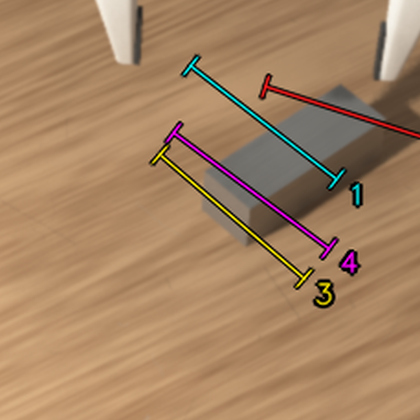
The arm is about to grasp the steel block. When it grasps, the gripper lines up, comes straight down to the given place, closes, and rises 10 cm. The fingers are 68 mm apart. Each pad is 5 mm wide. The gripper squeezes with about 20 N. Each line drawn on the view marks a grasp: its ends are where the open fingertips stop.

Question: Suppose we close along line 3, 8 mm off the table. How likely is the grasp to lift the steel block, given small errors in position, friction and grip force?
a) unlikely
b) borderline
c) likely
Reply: c
